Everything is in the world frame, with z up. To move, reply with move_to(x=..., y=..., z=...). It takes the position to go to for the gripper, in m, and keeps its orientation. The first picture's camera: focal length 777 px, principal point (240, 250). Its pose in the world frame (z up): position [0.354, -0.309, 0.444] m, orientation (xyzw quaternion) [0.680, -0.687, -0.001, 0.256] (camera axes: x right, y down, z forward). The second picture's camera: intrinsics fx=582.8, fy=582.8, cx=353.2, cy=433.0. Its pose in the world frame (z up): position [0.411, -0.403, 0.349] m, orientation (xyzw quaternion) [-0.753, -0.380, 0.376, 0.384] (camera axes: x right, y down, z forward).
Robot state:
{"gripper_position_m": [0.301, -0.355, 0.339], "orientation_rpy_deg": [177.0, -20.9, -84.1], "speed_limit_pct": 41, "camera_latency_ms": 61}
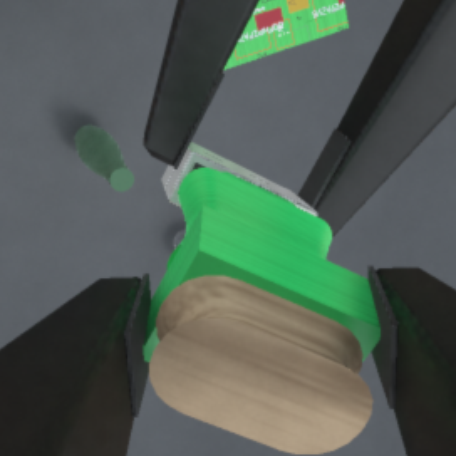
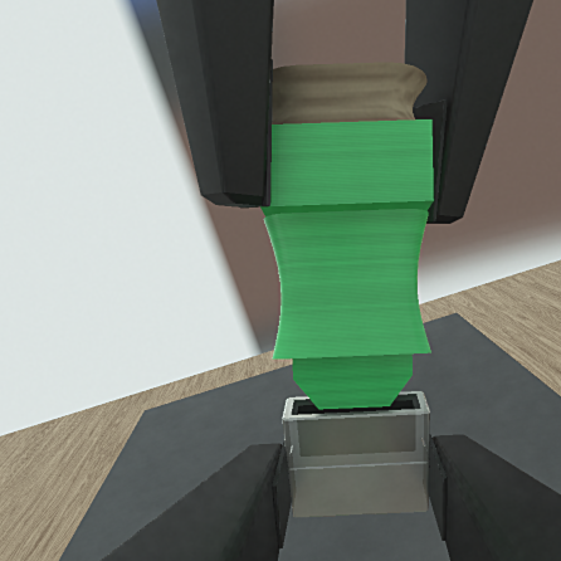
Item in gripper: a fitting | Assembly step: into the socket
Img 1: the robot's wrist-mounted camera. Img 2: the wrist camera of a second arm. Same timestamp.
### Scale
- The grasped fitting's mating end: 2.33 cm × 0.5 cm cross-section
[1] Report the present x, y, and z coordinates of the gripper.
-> [0.301, -0.355, 0.339]
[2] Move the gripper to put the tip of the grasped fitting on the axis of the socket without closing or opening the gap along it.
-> move_to(x=0.298, y=-0.353, z=0.339)
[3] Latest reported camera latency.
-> 61 ms
